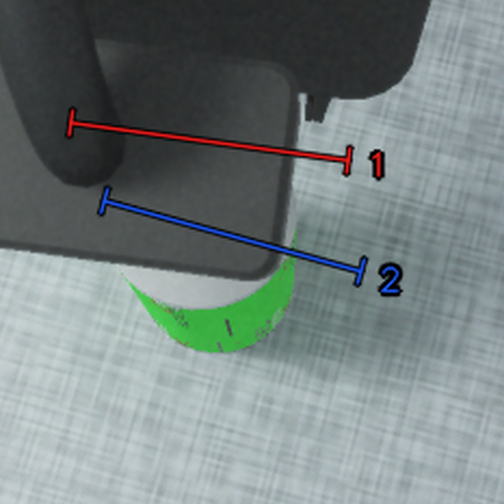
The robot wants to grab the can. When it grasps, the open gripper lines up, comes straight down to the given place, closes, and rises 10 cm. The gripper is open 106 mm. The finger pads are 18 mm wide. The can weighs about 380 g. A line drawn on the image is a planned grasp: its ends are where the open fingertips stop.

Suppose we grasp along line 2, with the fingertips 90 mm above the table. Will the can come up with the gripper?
Yes
